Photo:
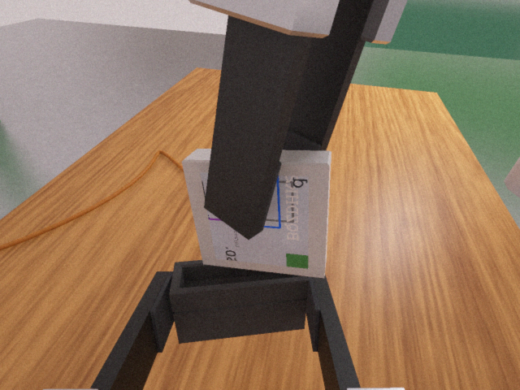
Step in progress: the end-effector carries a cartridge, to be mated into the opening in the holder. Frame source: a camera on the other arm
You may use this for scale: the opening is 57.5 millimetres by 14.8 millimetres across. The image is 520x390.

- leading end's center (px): [264, 262]
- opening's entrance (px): [239, 270]
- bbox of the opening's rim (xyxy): [179, 256, 298, 286]
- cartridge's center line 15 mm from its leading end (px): [262, 236]
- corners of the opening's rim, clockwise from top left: [181, 266], [292, 256], [298, 275], [179, 286]
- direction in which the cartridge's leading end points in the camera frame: [0.07, 0.87, 0.49]
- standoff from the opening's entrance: 9 mm
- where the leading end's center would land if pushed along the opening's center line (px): [264, 276]

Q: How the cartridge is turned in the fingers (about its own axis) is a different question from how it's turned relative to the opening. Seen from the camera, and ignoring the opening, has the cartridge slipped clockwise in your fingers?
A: No

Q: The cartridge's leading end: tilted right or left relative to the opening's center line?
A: right

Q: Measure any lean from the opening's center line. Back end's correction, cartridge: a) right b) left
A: a

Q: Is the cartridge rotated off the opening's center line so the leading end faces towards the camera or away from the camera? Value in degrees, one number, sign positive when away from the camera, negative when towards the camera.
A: 0

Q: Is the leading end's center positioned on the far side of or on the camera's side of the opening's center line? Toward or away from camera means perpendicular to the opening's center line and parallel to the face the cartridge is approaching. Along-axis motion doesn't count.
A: camera's side

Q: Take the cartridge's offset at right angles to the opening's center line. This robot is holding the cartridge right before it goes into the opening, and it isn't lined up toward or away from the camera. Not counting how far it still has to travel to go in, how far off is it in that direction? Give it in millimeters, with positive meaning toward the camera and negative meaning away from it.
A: +5 mm

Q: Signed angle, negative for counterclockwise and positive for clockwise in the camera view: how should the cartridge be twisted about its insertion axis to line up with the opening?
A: -22°

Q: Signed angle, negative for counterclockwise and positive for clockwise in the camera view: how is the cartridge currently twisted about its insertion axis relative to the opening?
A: 22°
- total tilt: 4°
